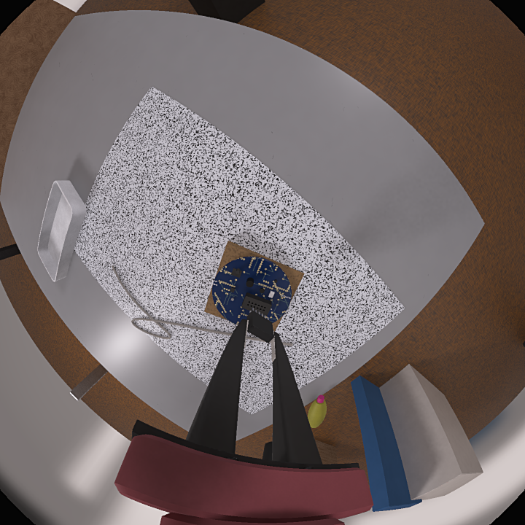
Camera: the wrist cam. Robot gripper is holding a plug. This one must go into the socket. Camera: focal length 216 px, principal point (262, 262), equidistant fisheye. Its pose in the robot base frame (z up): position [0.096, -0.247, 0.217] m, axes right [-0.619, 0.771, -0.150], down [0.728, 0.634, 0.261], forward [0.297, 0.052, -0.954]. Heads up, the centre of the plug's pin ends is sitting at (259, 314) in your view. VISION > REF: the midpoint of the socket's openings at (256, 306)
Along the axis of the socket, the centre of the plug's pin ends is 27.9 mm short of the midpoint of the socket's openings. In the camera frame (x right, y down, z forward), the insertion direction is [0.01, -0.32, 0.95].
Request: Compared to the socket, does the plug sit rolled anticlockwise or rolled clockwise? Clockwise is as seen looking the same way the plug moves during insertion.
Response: clockwise
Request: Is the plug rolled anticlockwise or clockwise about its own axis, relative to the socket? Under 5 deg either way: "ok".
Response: clockwise
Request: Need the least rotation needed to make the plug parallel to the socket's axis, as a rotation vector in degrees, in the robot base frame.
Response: [3, 1, 0]
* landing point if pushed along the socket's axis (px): (260, 300)
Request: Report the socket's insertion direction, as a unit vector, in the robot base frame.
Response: [0.04, -0.14, -0.99]
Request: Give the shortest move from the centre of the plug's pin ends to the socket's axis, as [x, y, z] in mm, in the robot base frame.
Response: [8.2, 1.8, 0.1]
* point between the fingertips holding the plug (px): (259, 327)
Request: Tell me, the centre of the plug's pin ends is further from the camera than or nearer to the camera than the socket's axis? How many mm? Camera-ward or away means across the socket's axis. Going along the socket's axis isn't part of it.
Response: nearer, 7.7 mm
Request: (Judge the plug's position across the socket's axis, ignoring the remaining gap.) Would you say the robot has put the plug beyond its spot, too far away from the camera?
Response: No
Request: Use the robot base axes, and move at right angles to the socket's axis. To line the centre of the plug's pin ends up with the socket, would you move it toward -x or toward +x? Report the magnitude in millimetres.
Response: +x, 8.2 mm
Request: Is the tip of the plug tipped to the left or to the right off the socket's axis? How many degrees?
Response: left, 3 deg
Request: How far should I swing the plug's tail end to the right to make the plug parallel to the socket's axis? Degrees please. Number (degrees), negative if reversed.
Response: -3
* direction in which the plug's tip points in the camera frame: [-0.05, -0.33, 0.94]
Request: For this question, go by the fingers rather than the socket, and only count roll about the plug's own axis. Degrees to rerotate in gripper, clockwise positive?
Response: -11°
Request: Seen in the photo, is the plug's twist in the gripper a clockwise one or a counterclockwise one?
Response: It's a clockwise twist.
